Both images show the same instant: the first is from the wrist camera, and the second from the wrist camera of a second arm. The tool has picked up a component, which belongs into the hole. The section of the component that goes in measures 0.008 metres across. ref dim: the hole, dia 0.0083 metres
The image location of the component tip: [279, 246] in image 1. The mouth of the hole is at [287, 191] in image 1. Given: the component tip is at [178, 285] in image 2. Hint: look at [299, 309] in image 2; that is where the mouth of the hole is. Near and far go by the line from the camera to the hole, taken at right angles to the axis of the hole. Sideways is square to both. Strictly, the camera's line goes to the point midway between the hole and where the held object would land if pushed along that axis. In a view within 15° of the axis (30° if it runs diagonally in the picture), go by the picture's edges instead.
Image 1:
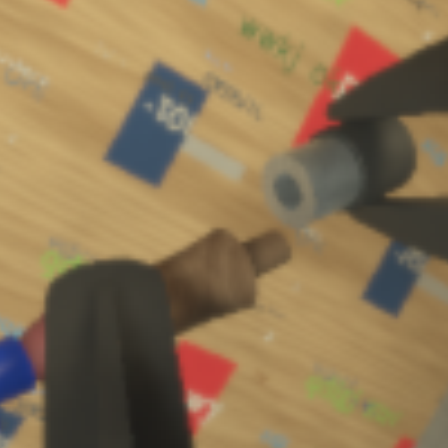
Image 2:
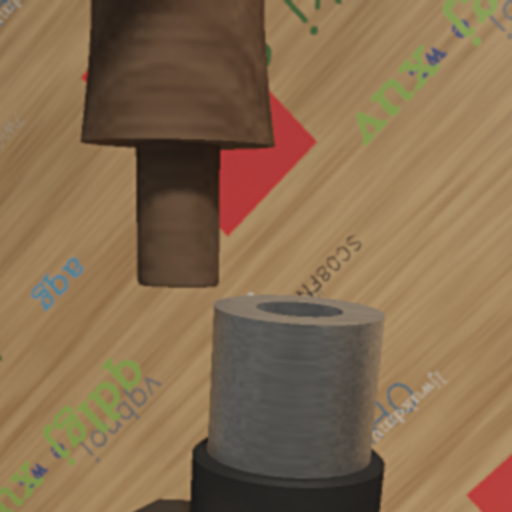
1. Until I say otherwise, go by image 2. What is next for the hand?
Swing the component's tail end 2 deg to the right and 5 deg toward the viewer, pivoting on its leading end. Move the component 11.7 mm to the right and 6.5 mm toward the viewer. Then slide it straight in.
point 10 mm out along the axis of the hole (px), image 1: [252, 206]
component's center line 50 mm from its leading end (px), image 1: [78, 338]
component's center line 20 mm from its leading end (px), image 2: [178, 62]
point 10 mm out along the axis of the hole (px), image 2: [307, 196]
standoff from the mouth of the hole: 0.5 mm
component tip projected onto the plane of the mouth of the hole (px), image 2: [178, 290]
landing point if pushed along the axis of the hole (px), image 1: [281, 245]
